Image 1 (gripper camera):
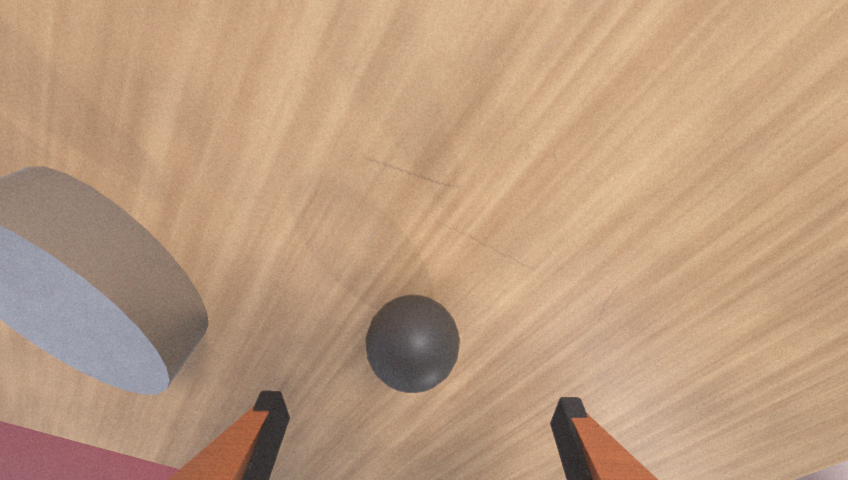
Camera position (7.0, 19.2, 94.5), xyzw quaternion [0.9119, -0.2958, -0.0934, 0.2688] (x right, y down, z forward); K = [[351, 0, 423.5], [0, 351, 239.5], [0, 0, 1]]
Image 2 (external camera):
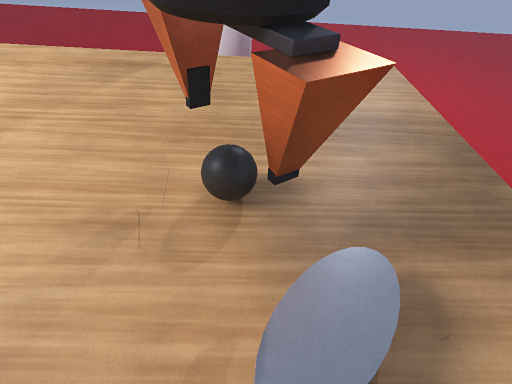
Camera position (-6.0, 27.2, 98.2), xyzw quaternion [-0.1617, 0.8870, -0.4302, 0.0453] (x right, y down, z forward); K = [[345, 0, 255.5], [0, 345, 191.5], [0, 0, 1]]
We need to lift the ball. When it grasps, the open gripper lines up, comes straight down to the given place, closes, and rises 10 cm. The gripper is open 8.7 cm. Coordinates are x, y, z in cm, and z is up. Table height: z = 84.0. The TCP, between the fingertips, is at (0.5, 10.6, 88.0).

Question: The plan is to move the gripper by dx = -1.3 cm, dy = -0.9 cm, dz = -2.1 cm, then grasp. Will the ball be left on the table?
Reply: Yes.

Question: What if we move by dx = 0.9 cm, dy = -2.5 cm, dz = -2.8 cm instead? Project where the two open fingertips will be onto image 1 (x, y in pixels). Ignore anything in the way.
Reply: (369, 362) and (578, 366)
